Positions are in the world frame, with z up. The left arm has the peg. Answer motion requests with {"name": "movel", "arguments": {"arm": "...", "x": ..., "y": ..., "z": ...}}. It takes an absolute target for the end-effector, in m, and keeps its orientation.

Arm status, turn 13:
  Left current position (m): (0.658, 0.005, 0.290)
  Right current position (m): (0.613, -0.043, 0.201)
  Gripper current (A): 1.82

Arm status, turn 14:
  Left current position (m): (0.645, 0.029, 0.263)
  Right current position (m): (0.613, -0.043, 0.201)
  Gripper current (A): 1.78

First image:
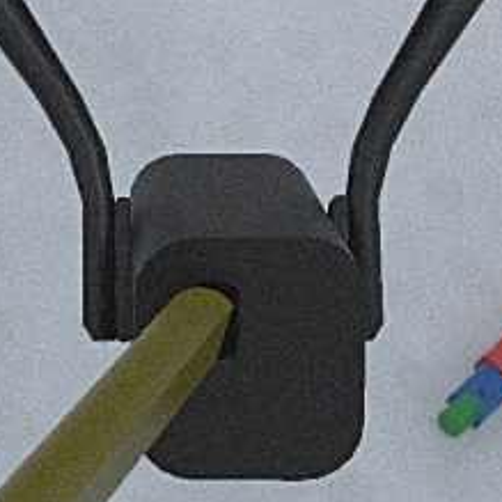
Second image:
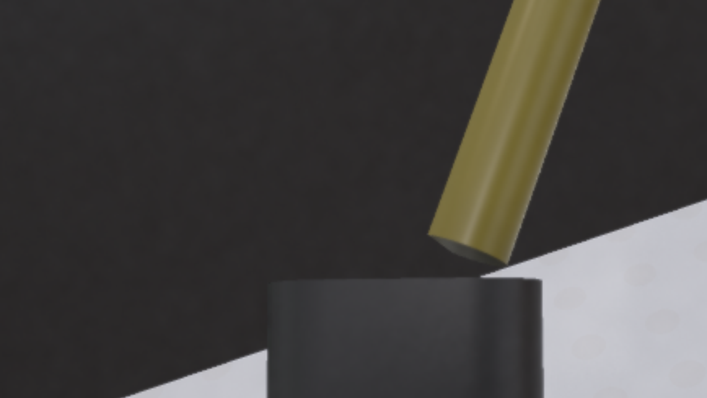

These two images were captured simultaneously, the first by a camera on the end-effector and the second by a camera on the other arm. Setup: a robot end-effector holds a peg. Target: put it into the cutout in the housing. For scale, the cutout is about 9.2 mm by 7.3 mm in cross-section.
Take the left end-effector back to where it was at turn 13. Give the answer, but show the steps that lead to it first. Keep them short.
Now at (0.645, 0.029, 0.263)
Move by (0.013, -0.024, 0.027)
x: 0.645 + 0.013 = 0.658
y: 0.029 - 0.024 = 0.005
z: 0.263 + 0.027 = 0.290
So: {"name": "movel", "arguments": {"arm": "left", "x": 0.658, "y": 0.005, "z": 0.290}}
